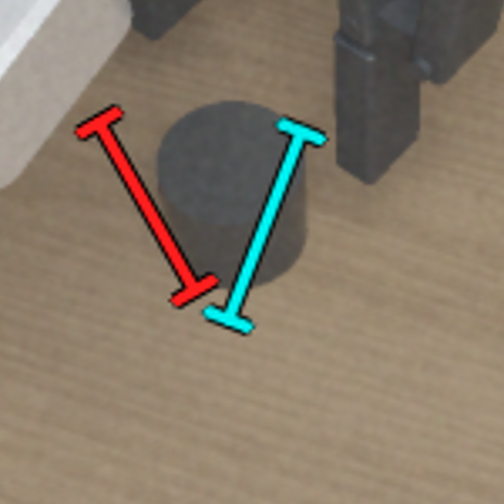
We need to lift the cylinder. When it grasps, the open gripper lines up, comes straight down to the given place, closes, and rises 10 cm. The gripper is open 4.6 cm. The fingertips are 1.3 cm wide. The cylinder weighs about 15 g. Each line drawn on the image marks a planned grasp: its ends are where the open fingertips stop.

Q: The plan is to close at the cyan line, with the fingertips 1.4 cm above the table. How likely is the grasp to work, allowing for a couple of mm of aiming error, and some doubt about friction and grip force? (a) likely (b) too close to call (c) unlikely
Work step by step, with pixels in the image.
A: Open fingertips: (228, 319) and (301, 131)
Way in: clear.
The fingers overlap it by 1.1 cm from their tips.
Width at the pads: 2.8 cm
Once gripped, the pads press on it about 10° from head-on.
Weight: about 15 g
Center of mass: (233, 196), 0.9 cm horizontally from the middle of where it's gripped
The pads can hold that.
Answer: a
